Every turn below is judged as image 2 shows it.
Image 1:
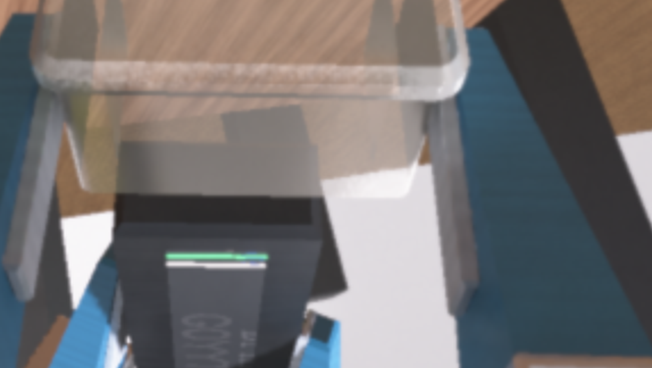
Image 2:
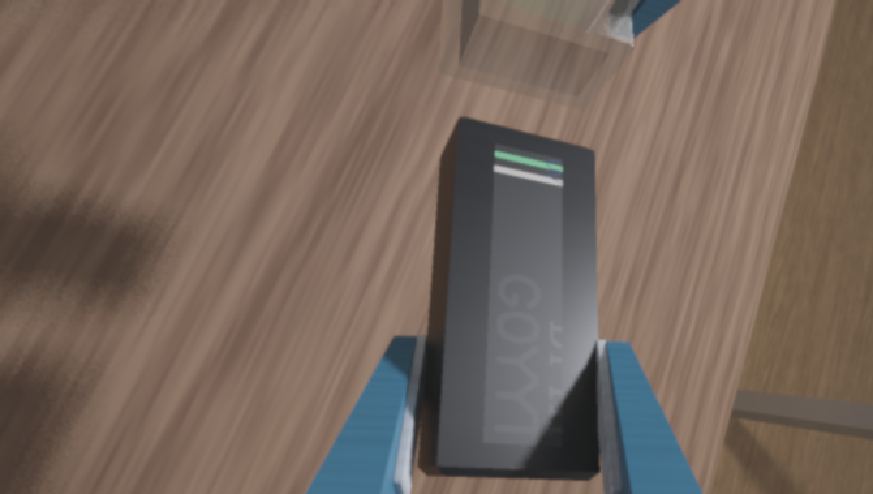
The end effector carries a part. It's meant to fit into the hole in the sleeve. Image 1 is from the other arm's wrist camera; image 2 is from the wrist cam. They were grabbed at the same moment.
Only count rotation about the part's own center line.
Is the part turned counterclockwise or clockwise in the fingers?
Clockwise
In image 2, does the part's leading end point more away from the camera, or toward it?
Away
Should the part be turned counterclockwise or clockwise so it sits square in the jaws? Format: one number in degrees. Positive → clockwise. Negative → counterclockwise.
-21
